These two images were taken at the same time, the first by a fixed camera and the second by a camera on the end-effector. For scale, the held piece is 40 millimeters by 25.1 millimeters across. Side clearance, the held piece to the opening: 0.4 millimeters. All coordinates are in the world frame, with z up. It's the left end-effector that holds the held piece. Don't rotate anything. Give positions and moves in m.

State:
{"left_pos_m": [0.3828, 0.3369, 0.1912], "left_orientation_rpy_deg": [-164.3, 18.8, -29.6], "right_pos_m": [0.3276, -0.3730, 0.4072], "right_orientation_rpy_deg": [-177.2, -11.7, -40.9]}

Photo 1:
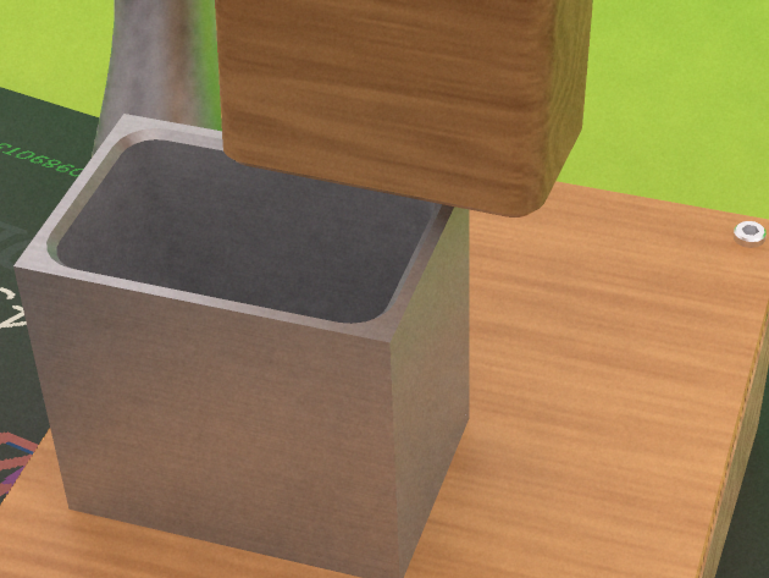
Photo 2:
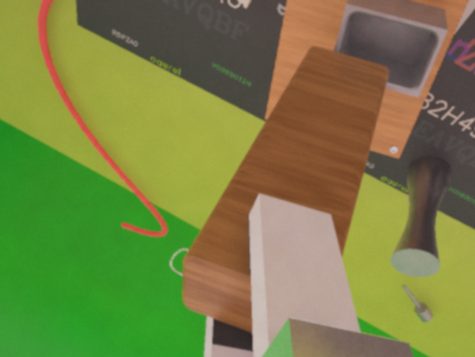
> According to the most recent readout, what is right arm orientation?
[-177.2, -11.7, -40.9]
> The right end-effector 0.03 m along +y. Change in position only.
[0.0000, 0.0300, 0.0000]
